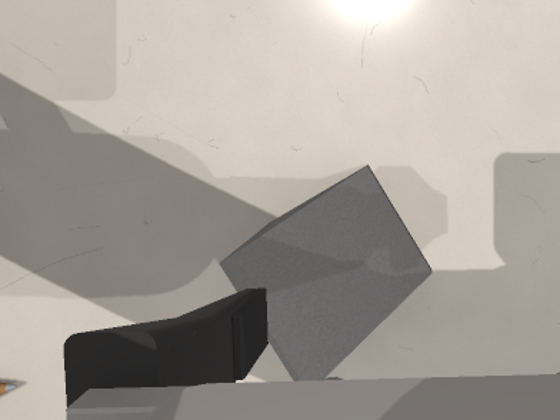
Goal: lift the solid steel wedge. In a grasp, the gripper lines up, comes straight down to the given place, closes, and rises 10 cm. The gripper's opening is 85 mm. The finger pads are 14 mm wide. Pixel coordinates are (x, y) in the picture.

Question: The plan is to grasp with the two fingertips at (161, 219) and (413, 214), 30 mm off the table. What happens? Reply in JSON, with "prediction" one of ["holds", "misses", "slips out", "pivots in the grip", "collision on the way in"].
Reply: {"prediction": "slips out"}
